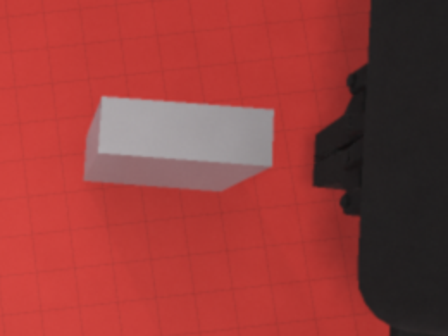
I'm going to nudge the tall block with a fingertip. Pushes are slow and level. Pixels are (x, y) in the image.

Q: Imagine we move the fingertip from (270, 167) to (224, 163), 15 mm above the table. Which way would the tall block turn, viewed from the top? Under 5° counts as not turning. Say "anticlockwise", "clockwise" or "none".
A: none
